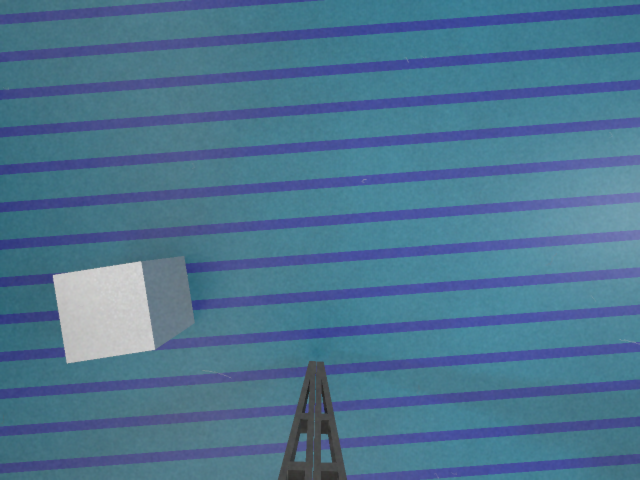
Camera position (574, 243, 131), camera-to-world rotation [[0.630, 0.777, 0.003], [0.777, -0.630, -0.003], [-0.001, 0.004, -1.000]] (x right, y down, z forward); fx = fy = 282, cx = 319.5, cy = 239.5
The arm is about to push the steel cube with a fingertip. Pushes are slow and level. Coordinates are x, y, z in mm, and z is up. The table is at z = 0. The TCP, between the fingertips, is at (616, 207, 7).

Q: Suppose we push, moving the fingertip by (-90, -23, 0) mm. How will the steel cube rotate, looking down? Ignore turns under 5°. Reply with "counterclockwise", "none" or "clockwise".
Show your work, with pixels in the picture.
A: The push goes from (316, 365) to (146, 239).
In the picture, it goes mostly left.
The center of mass is at (133, 302). Projected to the push's height, it's at (146, 297).
The push's line passes above the center of mass.
Pushing left, above the center of mass, turns it counterclockwise.
Answer: counterclockwise
